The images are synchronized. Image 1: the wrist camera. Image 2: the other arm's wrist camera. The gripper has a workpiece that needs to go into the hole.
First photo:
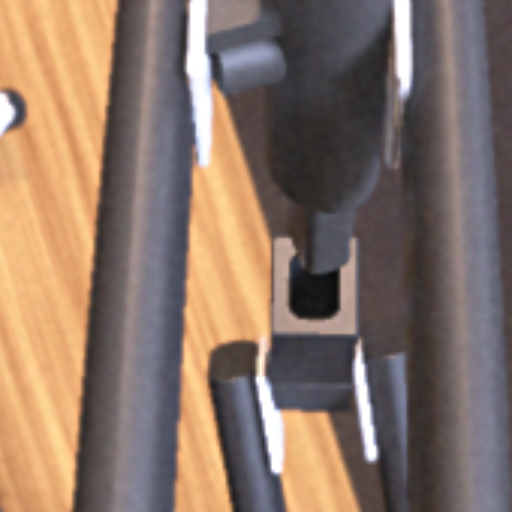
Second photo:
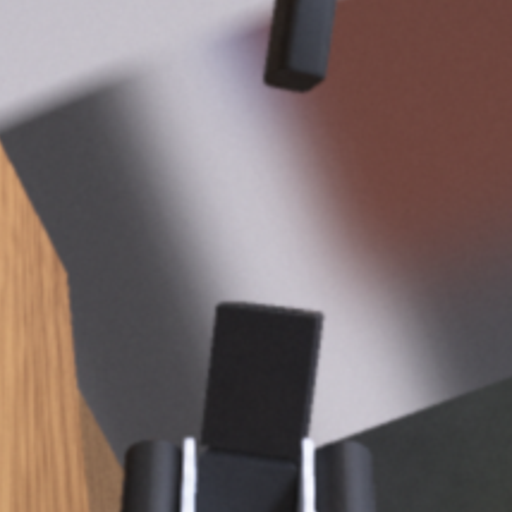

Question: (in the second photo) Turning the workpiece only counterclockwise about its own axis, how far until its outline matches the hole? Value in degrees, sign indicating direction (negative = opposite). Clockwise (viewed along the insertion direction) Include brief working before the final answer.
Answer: Across its tip, its midline runs from (270, 76) to (315, 86)
Matched to the hole, that would run from (269, 78) to (317, 84)
So it's rolled about 21° counterclockwise
Answer: -21
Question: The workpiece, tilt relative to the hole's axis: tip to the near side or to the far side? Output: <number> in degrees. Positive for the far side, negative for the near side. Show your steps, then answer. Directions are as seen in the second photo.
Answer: If it were straight, the workpiece would be seen about 99° from end-on
It's seen about 106° from end-on
Its back end leans 106 - 99 = 7° to the far side, so its tip points to the near side
Answer: -7
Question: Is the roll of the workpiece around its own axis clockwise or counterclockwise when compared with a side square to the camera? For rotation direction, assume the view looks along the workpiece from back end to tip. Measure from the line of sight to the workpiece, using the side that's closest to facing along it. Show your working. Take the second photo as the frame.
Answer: Across its tip, its midline runs from (270, 76) to (315, 86)
Square to the camera, that would run from (269, 78) to (317, 84)
So it's rolled about 15° counterclockwise
Answer: Counterclockwise
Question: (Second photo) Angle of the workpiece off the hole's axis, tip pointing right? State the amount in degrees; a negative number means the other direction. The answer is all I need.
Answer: -1
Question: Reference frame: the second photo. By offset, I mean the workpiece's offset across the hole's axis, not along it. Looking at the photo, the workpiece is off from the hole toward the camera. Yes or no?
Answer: Yes
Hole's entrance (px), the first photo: (314, 284)
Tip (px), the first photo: (317, 241)
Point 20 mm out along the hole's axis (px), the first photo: (317, 211)
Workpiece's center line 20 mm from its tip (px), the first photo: (322, 129)
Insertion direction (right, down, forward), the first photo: [0.02, 0.53, 0.85]
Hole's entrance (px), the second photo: (273, 306)
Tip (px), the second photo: (293, 81)
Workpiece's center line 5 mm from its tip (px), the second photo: (299, 39)
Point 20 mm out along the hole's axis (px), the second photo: (293, 137)
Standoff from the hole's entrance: 25.5 mm
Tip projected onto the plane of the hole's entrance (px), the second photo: (265, 307)
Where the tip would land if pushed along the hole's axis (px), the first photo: (313, 334)
